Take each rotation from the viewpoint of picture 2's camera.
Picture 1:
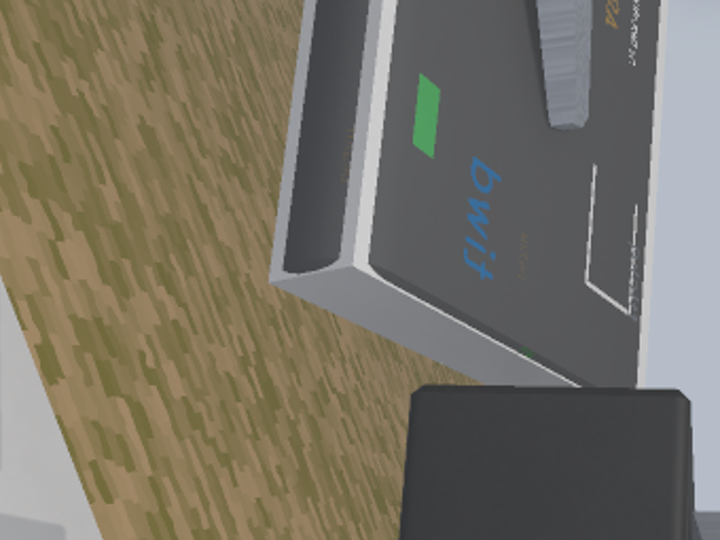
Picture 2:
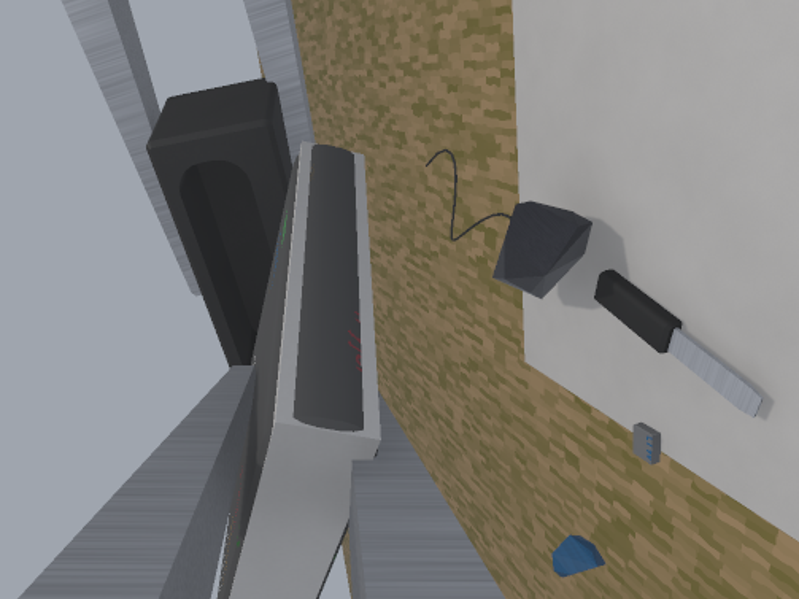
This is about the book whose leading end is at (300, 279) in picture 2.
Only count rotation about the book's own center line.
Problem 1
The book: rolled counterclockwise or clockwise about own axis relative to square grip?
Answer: clockwise
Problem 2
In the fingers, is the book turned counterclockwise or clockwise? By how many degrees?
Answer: clockwise, 12°
